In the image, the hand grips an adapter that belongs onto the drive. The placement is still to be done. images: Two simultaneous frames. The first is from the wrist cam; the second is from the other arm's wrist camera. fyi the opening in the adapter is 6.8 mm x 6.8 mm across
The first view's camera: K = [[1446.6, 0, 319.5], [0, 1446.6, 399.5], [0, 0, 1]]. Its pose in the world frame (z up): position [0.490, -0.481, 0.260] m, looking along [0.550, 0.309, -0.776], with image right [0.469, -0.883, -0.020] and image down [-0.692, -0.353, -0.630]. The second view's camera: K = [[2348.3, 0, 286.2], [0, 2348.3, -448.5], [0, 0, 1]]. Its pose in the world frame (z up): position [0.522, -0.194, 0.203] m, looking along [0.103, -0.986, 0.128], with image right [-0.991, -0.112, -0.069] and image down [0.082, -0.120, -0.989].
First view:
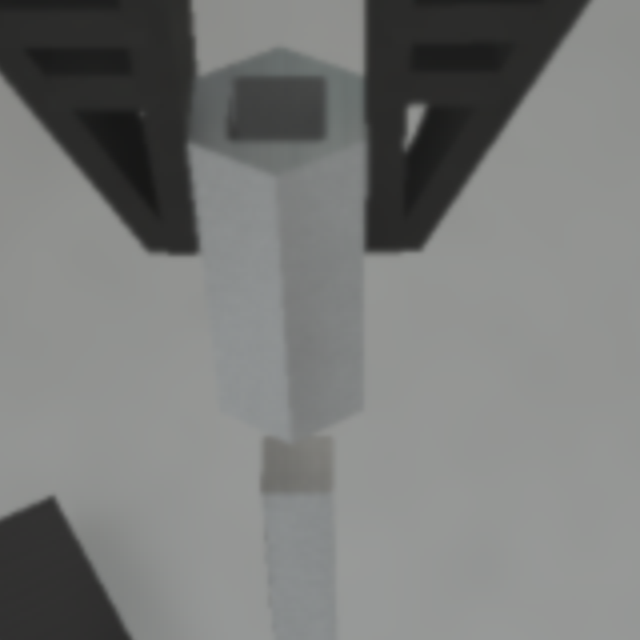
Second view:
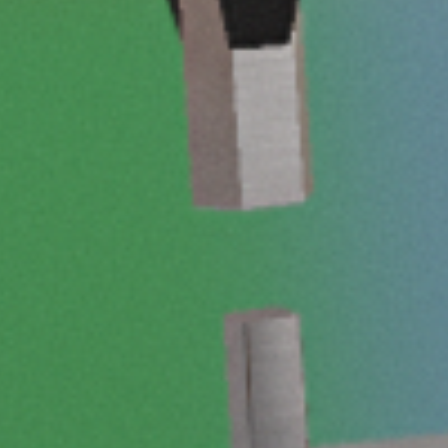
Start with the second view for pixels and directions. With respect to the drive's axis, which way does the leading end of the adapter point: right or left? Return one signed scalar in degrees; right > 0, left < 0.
0
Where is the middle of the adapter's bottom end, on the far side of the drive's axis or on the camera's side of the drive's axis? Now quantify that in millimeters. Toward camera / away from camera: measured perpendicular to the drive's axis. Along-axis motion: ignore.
0.0 mm
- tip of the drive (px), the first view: [297, 464]
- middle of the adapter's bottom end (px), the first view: [292, 381]
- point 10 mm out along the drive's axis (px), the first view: [293, 392]
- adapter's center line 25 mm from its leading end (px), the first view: [280, 149]
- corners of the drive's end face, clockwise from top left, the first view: [262, 436], [333, 435], [333, 493], [260, 494]
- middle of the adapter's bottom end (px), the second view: [253, 201]
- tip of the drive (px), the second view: [261, 314]
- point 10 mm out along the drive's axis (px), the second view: [254, 215]
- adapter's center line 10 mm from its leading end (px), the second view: [247, 102]
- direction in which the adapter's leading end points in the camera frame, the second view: [0.07, 0.99, -0.13]
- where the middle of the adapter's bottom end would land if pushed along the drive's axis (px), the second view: [261, 314]
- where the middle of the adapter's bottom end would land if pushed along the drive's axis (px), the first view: [297, 464]
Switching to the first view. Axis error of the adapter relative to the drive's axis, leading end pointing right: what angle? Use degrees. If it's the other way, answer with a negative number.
0
